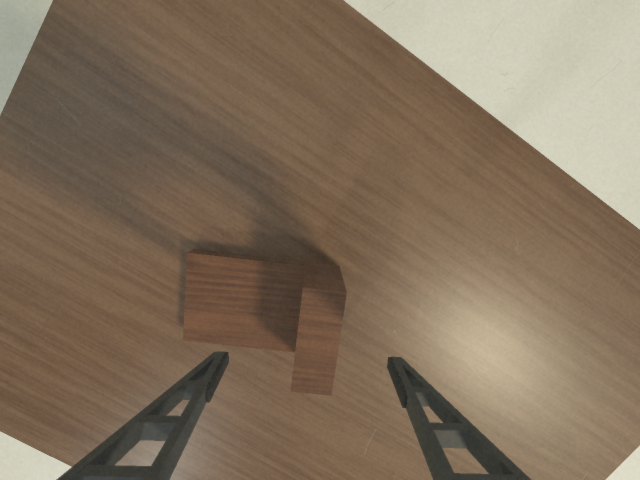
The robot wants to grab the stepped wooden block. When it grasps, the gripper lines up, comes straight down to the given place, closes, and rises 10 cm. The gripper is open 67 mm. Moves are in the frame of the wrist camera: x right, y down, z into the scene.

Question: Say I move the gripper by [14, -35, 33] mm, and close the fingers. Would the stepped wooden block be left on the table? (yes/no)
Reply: yes
